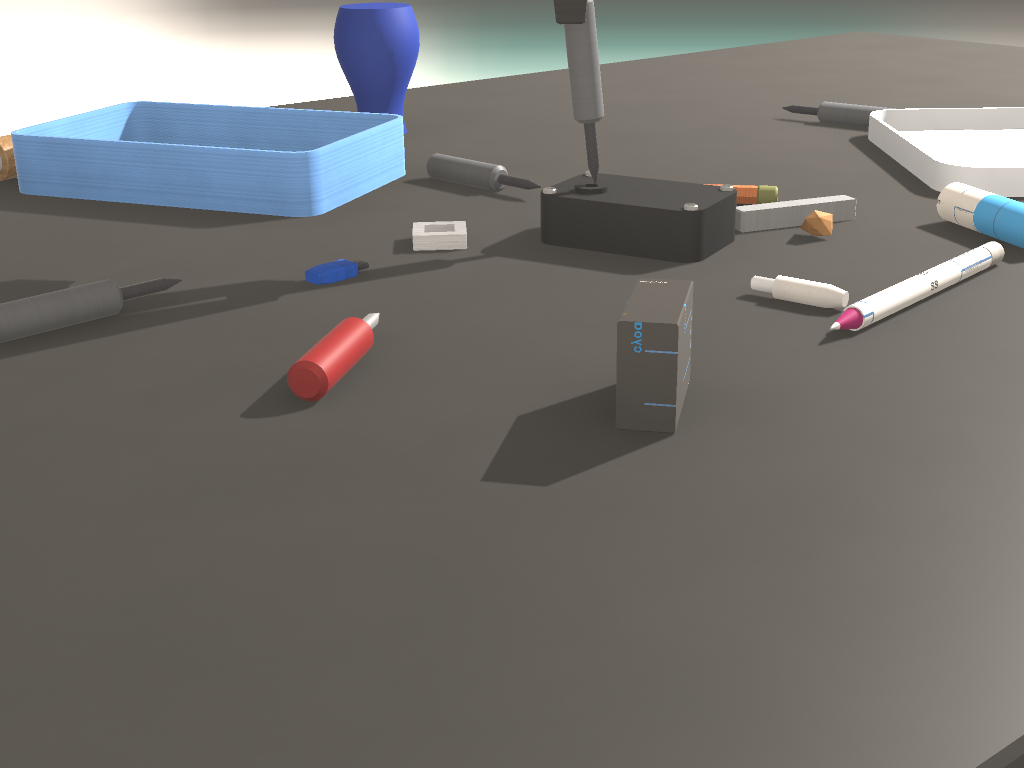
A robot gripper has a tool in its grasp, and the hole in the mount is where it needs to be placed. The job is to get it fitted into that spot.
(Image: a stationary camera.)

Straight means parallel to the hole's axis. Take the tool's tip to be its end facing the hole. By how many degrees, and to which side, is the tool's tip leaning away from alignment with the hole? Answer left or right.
6.0 degrees, right

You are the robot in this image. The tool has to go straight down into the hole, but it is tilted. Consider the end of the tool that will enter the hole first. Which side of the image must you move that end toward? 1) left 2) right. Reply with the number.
1

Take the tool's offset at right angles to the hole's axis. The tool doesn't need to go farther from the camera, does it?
No, it doesn't.

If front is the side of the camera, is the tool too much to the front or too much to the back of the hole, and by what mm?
Too much to the back, 3 mm.

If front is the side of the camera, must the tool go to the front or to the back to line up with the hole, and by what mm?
To the front, 3 mm.

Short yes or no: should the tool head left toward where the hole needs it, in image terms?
Yes

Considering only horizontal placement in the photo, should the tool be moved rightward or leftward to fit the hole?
It should be moved leftward.

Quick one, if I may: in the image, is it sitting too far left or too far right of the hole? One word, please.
right
